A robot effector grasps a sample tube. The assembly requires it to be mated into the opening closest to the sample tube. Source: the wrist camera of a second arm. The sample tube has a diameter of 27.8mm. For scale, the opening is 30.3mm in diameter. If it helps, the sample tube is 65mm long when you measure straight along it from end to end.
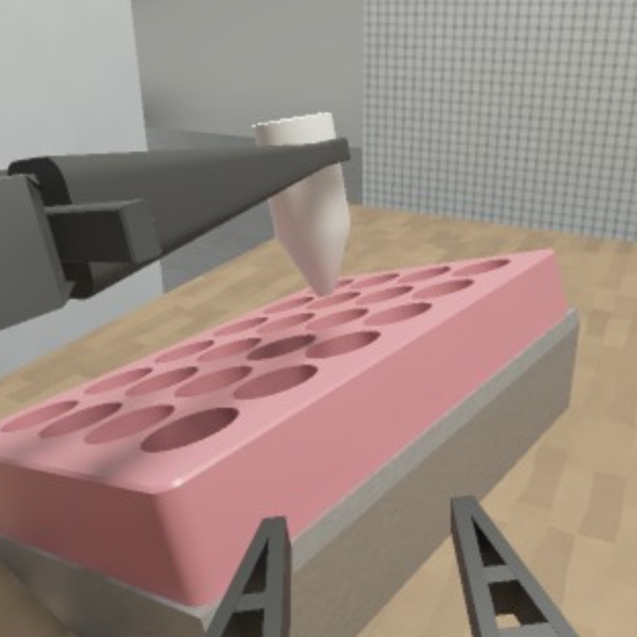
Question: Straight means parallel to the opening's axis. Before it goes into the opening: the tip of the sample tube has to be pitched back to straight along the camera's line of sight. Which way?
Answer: Toward the lens
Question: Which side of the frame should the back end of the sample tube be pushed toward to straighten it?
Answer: Left
